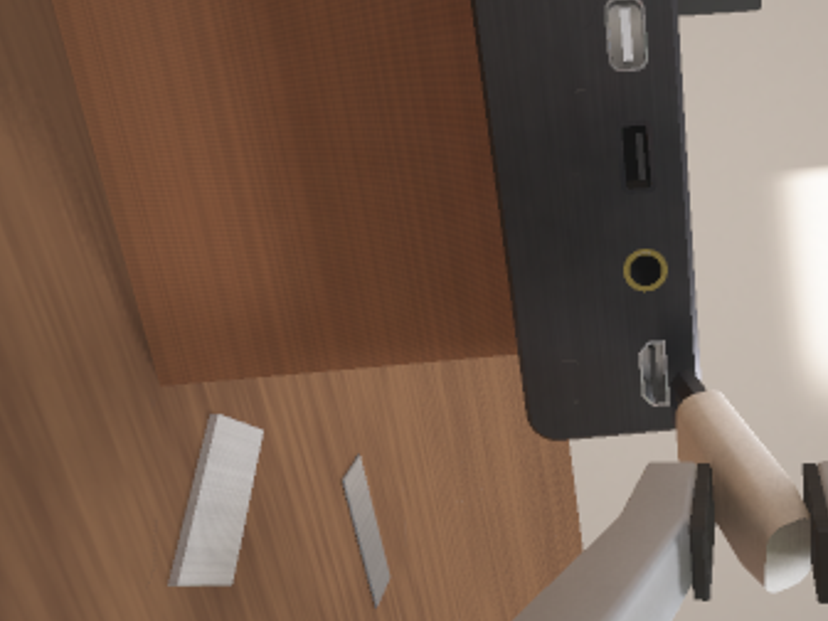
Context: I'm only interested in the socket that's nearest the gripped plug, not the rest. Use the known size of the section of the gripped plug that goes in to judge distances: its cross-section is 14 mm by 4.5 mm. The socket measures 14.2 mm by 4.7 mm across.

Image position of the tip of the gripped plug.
(680, 399)
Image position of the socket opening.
(654, 374)
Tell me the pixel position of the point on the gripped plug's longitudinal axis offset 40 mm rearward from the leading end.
(789, 555)
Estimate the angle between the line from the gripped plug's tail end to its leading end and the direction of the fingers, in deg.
33°
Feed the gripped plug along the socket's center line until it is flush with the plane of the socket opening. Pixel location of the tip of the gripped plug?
(676, 374)
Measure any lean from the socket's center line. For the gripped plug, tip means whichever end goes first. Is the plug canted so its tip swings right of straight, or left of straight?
Left
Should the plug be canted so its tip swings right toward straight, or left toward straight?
Right
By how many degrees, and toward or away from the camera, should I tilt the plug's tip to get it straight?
12 degrees, away from the camera.
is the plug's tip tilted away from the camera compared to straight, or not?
no
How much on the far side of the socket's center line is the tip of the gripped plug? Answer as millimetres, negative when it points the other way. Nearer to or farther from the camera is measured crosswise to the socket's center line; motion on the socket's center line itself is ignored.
0.9
